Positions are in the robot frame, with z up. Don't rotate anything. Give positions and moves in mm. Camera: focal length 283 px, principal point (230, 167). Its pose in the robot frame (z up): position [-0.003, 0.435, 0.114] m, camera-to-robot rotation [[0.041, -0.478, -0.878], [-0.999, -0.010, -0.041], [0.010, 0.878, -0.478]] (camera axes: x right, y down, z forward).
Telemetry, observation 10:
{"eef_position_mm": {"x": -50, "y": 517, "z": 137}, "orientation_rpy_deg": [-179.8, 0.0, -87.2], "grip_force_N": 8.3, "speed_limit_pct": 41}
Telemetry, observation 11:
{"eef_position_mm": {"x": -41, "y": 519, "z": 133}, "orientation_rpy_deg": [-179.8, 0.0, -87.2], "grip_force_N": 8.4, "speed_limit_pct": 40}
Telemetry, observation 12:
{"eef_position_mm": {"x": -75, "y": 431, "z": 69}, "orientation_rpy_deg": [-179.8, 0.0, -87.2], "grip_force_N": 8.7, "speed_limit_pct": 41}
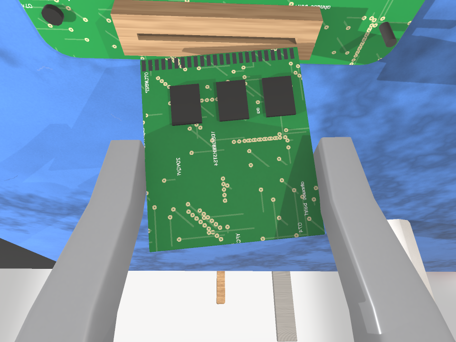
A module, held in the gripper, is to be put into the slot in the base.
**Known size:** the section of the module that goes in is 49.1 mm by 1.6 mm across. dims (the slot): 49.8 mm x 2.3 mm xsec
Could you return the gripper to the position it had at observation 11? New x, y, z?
{"x": -41, "y": 519, "z": 133}

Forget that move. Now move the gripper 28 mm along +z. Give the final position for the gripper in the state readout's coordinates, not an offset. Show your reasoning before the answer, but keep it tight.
Now at {"x": -75, "y": 431, "z": 69}
Move by {"x": 0, "y": 0, "z": 28}
x: -75 + 0 = -75
y: 431 + 0 = 431
z: 69 + 28 = 97
Answer: {"x": -75, "y": 431, "z": 97}
